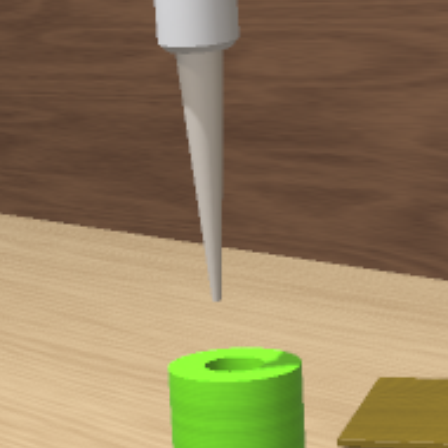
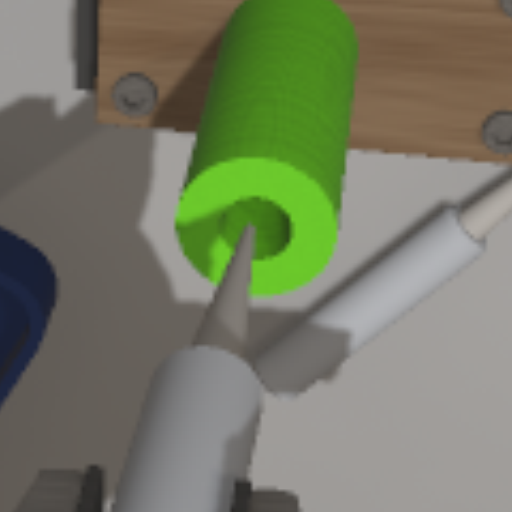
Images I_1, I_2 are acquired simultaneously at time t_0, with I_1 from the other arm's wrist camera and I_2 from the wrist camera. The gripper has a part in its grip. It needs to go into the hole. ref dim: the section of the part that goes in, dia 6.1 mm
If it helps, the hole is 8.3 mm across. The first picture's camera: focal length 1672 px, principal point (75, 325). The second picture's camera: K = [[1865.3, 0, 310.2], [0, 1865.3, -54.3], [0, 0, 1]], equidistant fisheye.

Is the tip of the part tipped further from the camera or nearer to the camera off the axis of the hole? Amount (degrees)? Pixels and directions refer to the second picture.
further, 5°
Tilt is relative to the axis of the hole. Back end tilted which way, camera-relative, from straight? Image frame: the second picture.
Toward the camera.
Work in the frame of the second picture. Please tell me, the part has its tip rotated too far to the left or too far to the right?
Too far to the right.
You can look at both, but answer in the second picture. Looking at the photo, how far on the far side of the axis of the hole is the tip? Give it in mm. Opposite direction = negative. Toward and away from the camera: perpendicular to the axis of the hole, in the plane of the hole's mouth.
-6.2
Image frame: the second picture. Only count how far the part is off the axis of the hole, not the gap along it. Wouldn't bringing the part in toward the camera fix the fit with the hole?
No
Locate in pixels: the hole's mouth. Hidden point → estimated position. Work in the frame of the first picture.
(234, 364)
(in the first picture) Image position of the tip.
(216, 300)
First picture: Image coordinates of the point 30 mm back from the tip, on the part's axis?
(201, 75)
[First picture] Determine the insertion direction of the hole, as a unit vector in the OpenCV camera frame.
[0.07, 0.97, 0.22]
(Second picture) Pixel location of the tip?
(249, 229)
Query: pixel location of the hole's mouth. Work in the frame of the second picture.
(256, 228)
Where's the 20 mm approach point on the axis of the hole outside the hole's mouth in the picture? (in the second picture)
(237, 328)
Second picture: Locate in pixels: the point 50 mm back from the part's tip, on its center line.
(181, 490)
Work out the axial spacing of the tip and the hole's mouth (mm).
10.4 mm
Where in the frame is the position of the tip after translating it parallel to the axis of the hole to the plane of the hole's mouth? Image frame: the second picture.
(258, 180)
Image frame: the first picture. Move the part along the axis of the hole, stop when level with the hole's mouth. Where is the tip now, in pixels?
(221, 375)
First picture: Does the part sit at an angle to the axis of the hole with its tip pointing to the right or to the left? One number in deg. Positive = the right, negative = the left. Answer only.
+1
